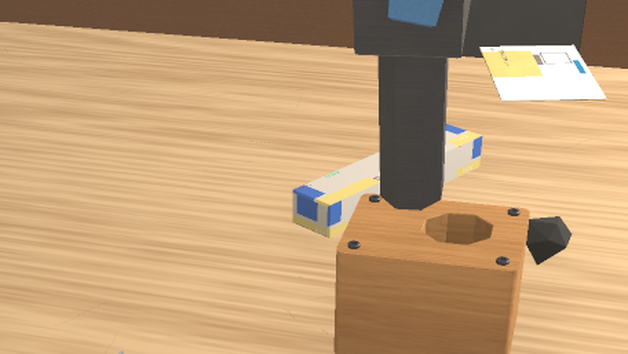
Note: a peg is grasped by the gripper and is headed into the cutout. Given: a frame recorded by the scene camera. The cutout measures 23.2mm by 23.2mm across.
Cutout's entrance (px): (457, 228)

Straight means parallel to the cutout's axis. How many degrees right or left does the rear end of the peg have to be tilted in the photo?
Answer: 2° right.

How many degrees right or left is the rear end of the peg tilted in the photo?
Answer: 2° left.
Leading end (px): (411, 189)
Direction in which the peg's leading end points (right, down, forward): [0.12, 0.65, 0.75]
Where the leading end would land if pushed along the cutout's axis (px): (408, 241)
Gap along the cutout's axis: 19.3 mm
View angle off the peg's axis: 50°
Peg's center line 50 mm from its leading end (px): (413, 62)

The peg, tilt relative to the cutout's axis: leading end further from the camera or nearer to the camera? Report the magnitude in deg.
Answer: Further, 16°

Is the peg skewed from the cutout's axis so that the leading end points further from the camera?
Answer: Yes

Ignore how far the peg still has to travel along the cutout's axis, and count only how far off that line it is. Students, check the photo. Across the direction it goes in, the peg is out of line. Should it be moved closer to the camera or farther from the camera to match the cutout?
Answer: Farther

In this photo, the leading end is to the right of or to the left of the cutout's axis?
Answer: Left

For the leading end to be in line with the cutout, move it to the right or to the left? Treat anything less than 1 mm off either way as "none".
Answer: Right
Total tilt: 16°
